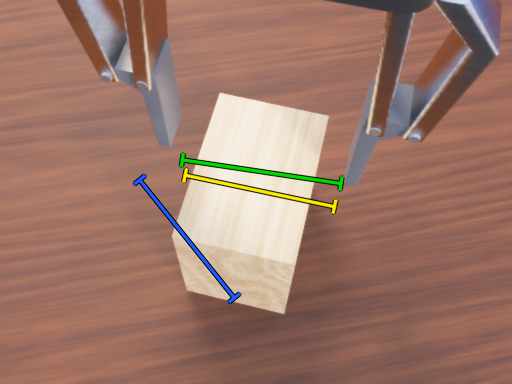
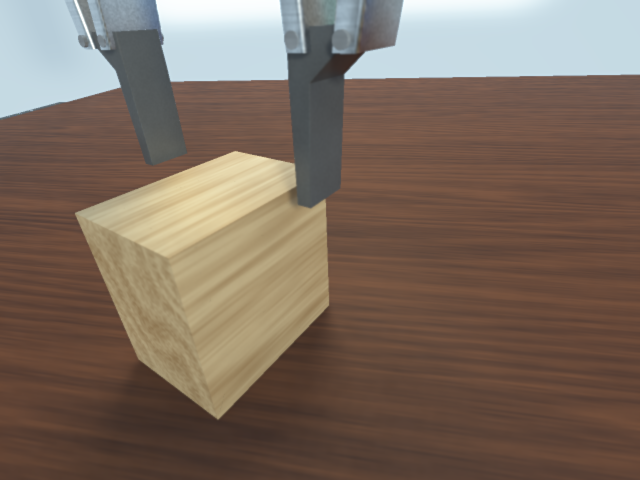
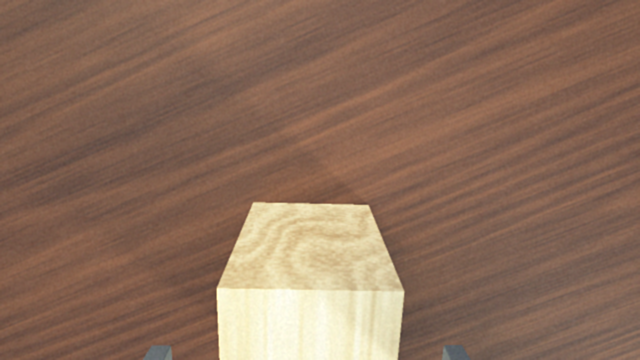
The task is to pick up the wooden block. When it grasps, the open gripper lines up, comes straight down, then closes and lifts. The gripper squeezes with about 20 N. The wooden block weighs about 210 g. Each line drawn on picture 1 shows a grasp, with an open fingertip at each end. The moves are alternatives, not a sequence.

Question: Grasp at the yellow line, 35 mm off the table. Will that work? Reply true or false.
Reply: true

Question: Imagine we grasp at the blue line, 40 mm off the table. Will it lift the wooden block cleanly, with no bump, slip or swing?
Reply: No.
